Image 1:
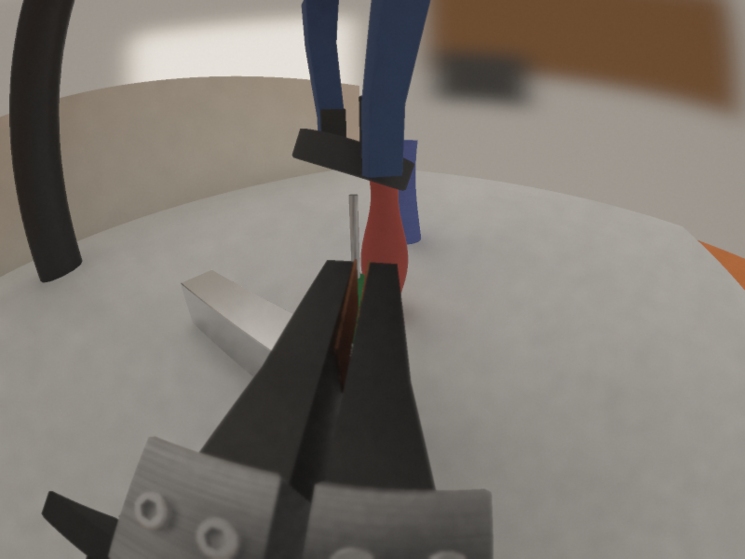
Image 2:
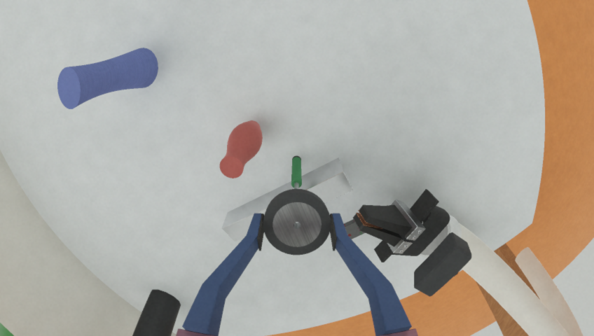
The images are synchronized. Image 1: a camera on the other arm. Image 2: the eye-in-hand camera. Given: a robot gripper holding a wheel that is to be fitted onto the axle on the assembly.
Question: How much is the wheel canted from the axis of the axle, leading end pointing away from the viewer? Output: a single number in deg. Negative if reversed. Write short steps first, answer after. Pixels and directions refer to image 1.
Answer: If it were straight, the wheel would be seen about 83° from end-on
It's seen about 89° from end-on
Its back end leans 89 - 83 = 6° away from the viewer, so its leading end points toward the viewer
=> -6

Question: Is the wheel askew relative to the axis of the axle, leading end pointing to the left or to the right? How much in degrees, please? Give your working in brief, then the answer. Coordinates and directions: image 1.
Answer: Leading end at (348,173)
10 mm back along its center line: (356,149)
If it were straight, that would be at (348,148)
The difference has a component of 8.3 px to the right
At about 2.5 px/mm, that's 8.3 / 2.5 = 3.3 mm
Its back end leans asin(3.3 / 10) = 19° that way, so its leading end points to the left
=> 19° left
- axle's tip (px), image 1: (353,194)
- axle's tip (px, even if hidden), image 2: (296,210)
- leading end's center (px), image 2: (296,219)
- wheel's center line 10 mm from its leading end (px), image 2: (297,224)
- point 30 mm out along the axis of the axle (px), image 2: (296,237)
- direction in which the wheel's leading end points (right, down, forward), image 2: [-0.02, -0.14, 0.99]
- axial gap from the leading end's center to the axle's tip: 9.4 mm
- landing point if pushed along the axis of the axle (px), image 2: (296,211)
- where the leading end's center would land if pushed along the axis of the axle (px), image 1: (349,195)

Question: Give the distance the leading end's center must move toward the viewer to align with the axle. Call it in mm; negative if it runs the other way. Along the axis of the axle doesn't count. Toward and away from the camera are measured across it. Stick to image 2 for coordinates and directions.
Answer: 1.8
